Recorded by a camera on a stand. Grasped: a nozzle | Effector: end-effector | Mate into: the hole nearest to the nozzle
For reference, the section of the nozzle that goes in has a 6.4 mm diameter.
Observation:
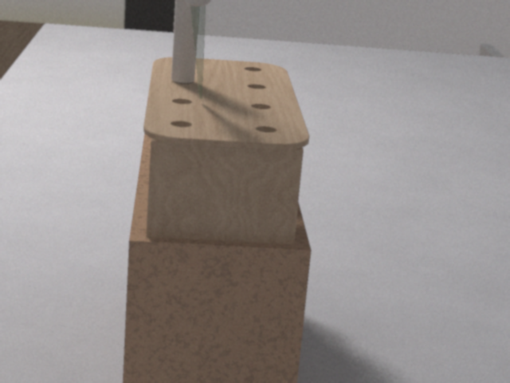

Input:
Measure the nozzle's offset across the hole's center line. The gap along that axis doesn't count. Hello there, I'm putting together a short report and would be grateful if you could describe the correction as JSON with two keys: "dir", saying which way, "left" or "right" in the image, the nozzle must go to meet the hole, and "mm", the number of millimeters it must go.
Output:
{"dir": "left", "mm": 8}
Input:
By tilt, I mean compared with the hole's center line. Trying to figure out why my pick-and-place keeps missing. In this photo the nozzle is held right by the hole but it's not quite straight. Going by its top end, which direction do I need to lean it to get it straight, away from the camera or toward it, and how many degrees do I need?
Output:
Away from the camera, 8°
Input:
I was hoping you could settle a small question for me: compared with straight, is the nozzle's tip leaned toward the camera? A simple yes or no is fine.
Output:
No
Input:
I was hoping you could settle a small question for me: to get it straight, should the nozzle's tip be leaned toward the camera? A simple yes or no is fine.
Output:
Yes
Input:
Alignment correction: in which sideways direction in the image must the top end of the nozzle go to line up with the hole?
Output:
Right
